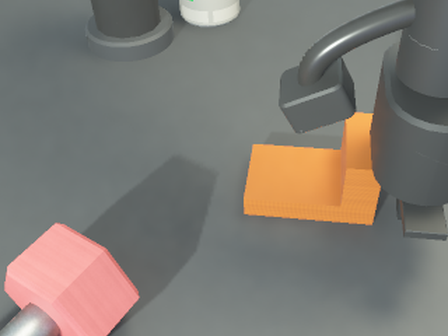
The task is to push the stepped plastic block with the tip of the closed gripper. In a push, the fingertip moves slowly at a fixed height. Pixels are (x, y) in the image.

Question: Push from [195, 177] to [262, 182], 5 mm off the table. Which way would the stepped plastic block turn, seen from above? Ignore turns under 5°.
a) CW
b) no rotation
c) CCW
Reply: b
